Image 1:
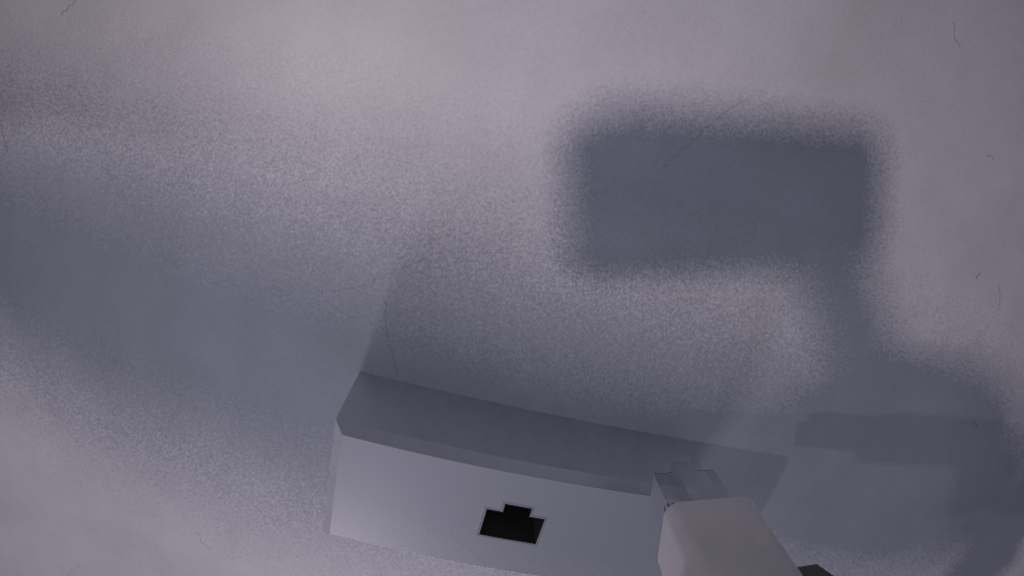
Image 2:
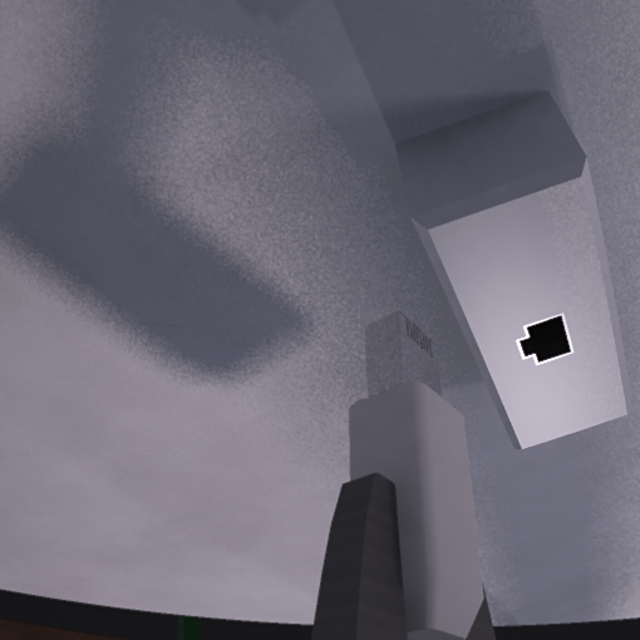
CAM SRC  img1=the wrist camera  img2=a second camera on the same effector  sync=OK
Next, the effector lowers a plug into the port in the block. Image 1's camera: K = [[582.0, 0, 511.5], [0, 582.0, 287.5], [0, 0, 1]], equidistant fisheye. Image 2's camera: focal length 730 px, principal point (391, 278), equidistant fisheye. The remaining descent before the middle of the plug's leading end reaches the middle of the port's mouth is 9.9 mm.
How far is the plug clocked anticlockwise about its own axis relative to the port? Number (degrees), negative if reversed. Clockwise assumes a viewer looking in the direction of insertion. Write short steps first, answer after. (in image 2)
Across its leading end, its midline runs from (379, 344) to (424, 324)
Matched to the port, that would run from (376, 341) to (426, 328)
So it's rolled about 15° anticlockwise
Answer: 15
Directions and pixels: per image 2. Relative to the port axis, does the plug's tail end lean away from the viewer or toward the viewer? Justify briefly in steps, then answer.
Leading end at (401, 334)
30 mm back along its center line: (413, 499)
If it were straight, that would be at (428, 491)
The difference has a component of 5.3 px away from the viewer
At about 3.49 px/mm, that's 5.3 / 3.49 = 1.5 mm
Its tail end leans asin(1.5 / 30) = 3° that way, so its leading end points toward the viewer
Answer: Away
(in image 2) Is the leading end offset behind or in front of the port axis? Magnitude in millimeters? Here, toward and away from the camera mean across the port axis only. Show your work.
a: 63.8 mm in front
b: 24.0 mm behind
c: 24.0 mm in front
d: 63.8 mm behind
Image 2: leading end at (401, 334), port at (549, 339)
Image 1: leading end at (681, 486), port at (511, 527)
Let g be the gap along the axis, d the offset away from image 2's camera, and s the offset to the right in image 2
s ≈ -25.6 mm
In image 2 it looks -8.8 mm out along the axis: 0.79 g + 0.61 d + 0.07 s = -8.8
In image 1 it looks 31.5 mm across the axis (right is positive): -0.94 d - 0.35 s = 31.5
Solving: g = 9.6 mm, d = -24.0 mm
Answer: c
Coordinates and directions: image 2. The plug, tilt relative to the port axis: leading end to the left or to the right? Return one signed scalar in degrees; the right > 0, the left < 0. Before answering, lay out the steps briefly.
Leading end at (401, 334)
30 mm back along its center line: (413, 499)
If it were straight, that would be at (428, 491)
The difference has a component of 17.8 px to the left
At about 7.01 px/mm, that's 17.8 / 7.01 = 2.5 mm
Its tail end leans asin(2.5 / 30) = 5° that way, so its leading end points to the right
Answer: 5
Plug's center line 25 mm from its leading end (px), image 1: (723, 568)
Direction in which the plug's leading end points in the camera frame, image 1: [0.00, -0.20, 0.98]
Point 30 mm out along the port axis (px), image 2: (591, 467)
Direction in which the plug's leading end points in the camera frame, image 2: [-0.05, -0.74, 0.67]
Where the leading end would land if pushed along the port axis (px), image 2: (394, 293)
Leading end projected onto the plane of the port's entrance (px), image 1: (668, 457)
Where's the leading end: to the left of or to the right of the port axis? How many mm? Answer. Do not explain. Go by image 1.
Right, 34.0 mm
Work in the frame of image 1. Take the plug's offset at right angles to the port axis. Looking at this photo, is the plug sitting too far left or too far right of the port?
It's sitting too far right.
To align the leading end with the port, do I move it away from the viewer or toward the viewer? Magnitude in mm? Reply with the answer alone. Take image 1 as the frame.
Away, 8.5 mm
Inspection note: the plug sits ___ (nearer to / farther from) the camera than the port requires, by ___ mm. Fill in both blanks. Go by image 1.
Nearer to, 8.5 mm
